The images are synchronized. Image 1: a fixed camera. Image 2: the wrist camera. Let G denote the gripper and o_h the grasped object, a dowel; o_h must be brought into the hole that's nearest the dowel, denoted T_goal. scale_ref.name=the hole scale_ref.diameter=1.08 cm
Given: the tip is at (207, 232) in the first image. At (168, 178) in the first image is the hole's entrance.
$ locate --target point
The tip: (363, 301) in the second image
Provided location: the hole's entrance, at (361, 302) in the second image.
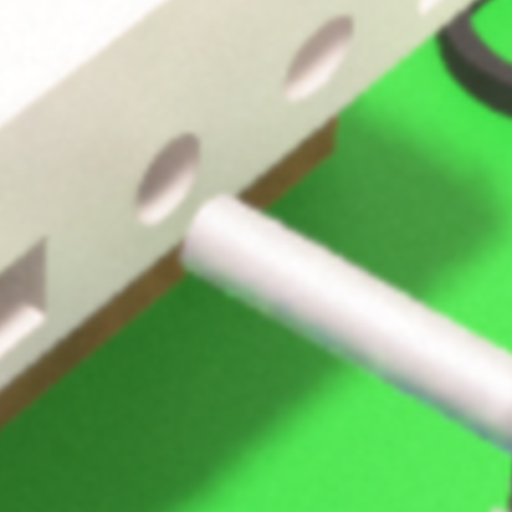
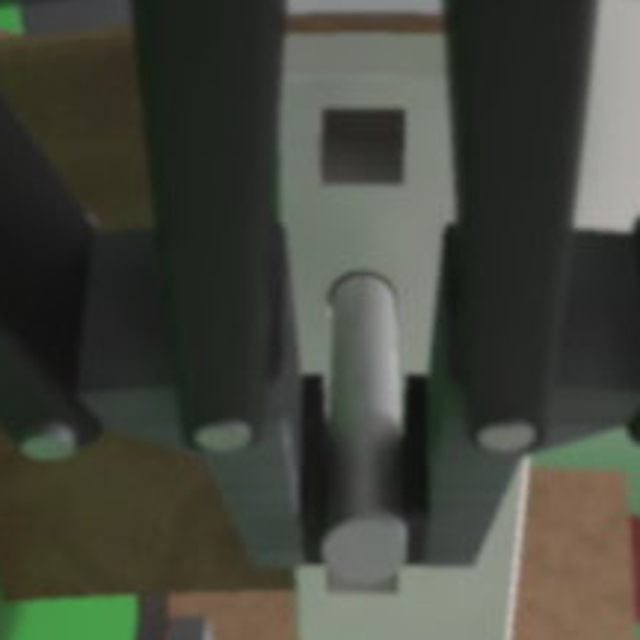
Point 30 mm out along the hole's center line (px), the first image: (396, 318)
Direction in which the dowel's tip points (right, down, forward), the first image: [-0.75, -0.42, 0.51]
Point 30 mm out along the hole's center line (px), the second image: (361, 386)
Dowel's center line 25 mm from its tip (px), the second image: (363, 380)
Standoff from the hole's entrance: 8.2 mm
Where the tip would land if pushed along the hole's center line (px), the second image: (363, 281)
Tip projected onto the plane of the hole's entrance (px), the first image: (146, 194)

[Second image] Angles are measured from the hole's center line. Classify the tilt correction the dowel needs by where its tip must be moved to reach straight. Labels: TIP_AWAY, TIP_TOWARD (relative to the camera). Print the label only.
TIP_AWAY

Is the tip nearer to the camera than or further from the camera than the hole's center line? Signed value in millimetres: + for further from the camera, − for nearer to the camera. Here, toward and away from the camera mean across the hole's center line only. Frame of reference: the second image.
-3.5

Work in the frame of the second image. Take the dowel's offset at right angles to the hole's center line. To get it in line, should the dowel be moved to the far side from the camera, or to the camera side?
To the far side from the camera, 3.5 mm.
